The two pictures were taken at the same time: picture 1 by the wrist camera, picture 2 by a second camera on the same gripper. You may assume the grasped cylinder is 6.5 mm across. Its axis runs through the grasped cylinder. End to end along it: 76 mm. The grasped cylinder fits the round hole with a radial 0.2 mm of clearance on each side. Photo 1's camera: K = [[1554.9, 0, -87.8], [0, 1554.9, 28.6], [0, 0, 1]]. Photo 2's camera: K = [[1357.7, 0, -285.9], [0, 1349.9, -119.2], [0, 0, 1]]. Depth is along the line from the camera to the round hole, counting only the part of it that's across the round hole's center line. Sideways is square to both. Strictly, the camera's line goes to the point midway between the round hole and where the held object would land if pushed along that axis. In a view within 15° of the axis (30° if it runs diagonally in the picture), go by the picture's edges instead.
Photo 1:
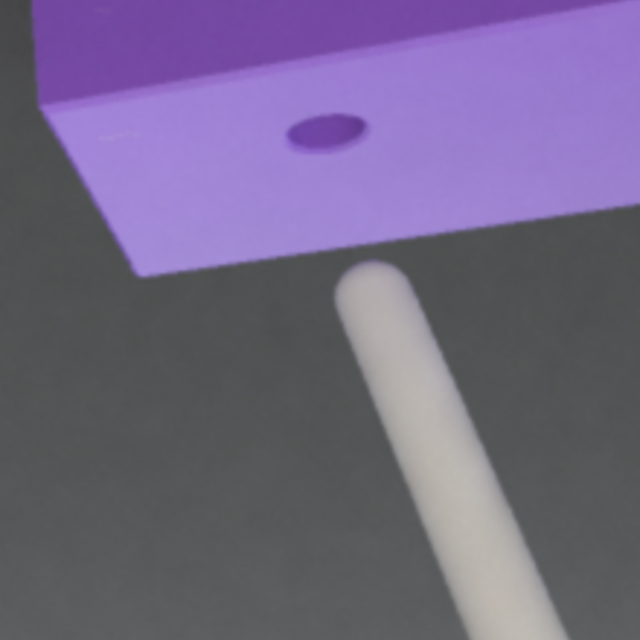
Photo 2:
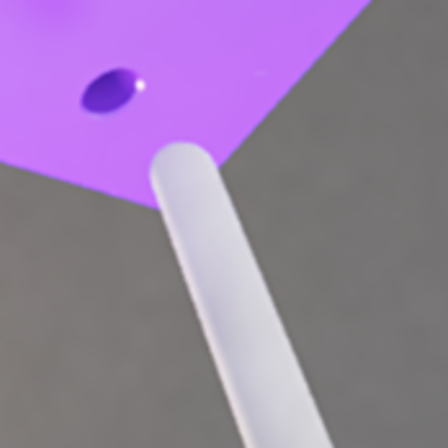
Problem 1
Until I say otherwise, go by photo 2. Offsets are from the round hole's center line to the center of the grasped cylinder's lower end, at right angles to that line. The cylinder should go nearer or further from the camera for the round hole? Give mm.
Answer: Further, 2 mm.
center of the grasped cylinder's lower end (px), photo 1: (361,268)
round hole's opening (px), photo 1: (326,134)
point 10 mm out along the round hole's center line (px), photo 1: (345,237)
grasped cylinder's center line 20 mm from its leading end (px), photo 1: (451,480)
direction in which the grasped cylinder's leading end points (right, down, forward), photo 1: [-0.15, -0.72, 0.68]
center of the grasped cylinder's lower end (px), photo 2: (174,151)
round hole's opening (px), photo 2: (111,94)
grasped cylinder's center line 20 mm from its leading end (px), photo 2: (235,309)
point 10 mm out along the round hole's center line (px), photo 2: (156,155)
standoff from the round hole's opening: 12 mm
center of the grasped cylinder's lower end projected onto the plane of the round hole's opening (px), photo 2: (119,77)
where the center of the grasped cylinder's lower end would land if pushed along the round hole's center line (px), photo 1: (339,144)
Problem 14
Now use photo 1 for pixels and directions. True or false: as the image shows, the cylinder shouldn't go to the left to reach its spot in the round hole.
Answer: False
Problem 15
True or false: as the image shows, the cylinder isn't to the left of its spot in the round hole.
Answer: True
